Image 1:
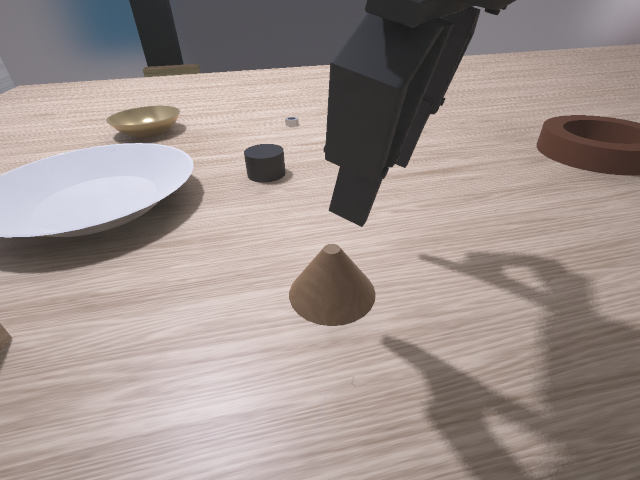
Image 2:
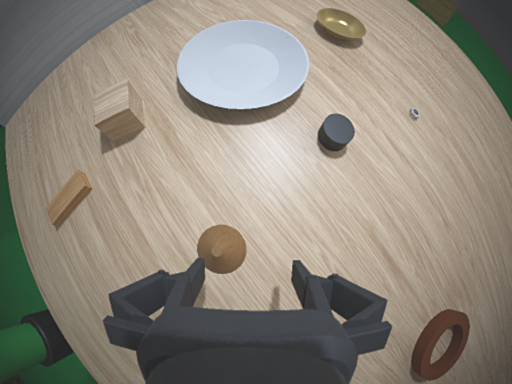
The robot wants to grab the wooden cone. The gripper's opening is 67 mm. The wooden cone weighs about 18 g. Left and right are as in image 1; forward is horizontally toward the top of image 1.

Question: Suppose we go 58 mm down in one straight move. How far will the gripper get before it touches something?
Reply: About 34 mm
